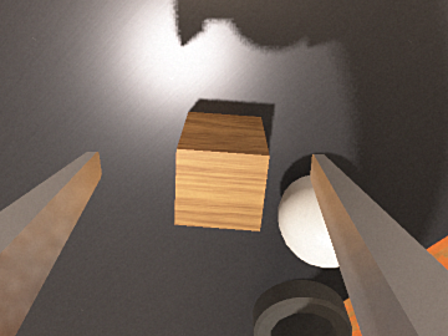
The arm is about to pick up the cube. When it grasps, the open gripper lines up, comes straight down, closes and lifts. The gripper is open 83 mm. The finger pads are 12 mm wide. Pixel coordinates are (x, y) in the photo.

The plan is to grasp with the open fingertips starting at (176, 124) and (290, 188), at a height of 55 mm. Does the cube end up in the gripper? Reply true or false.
false
